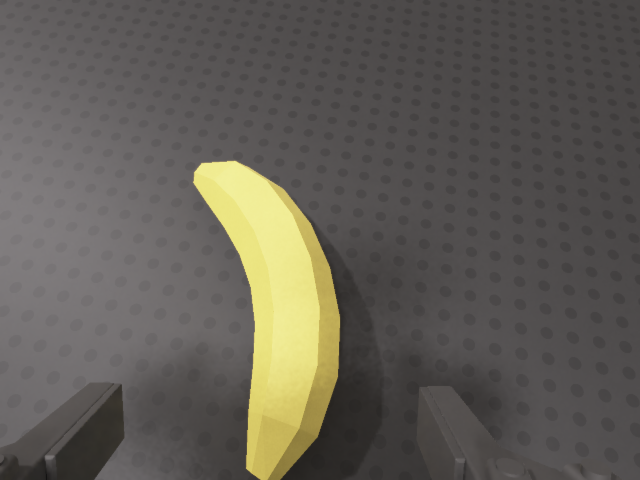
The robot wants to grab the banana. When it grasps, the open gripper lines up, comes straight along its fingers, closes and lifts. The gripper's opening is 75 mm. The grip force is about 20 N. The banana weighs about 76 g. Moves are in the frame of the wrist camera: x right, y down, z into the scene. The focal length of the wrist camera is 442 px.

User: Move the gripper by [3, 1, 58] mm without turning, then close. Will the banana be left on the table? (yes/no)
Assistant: no
